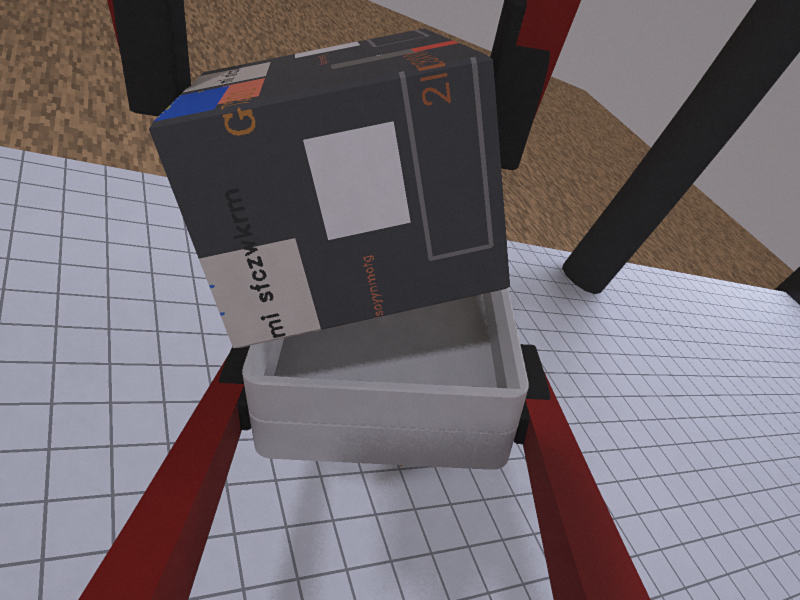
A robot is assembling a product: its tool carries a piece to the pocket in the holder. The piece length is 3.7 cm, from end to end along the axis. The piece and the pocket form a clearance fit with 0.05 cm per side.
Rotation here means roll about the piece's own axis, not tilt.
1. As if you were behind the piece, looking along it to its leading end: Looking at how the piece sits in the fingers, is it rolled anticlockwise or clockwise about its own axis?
anticlockwise
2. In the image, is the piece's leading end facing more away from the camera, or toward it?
away
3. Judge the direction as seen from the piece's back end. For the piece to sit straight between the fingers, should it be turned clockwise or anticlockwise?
clockwise
